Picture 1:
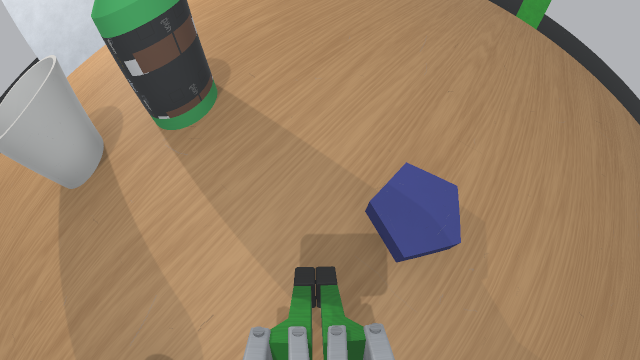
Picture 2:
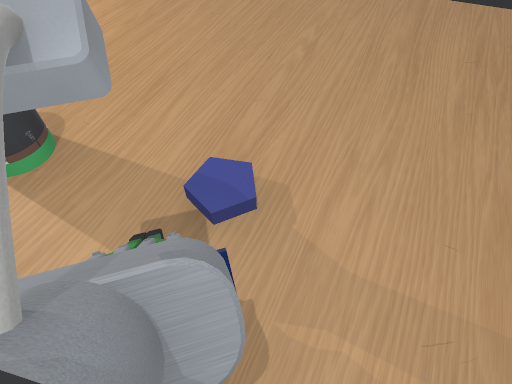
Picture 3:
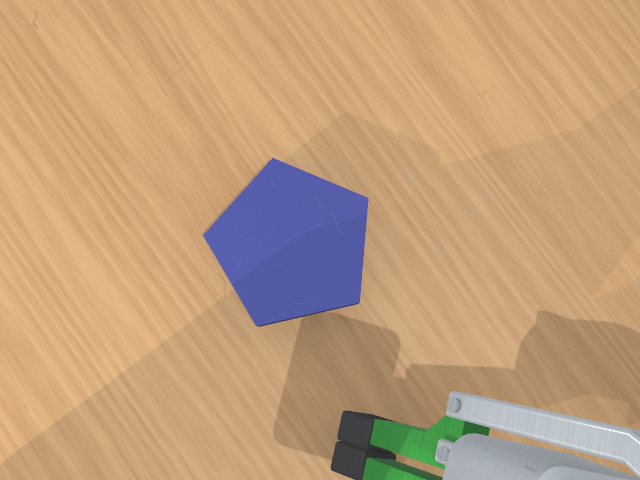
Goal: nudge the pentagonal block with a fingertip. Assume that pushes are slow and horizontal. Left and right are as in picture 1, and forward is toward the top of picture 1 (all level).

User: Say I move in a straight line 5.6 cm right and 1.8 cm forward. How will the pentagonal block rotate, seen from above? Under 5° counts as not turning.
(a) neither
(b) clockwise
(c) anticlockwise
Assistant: c

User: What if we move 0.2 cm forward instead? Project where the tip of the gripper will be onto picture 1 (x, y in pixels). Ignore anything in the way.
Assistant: (315, 275)
